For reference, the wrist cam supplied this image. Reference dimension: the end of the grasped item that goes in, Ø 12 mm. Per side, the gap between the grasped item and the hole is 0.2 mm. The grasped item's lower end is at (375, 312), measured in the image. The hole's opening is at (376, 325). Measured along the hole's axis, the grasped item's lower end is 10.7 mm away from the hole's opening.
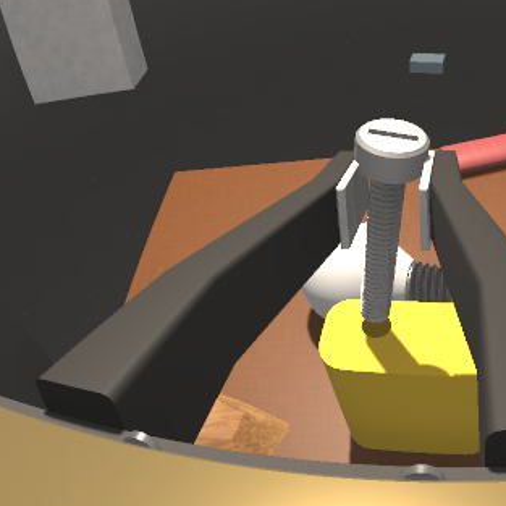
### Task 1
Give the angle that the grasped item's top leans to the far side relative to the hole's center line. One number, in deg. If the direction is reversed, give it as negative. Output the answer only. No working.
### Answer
3
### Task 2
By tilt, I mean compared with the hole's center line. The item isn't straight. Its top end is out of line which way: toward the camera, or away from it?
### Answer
away
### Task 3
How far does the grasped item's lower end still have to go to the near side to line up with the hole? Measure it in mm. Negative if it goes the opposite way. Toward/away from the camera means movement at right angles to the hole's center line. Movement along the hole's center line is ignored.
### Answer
-1.4
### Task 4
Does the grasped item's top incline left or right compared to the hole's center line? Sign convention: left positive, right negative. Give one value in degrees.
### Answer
-11
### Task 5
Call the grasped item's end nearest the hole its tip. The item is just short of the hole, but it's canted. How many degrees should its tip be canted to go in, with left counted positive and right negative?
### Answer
-11°
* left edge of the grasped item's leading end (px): (360, 312)
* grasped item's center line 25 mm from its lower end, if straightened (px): (366, 269)
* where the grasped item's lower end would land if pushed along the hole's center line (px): (378, 328)
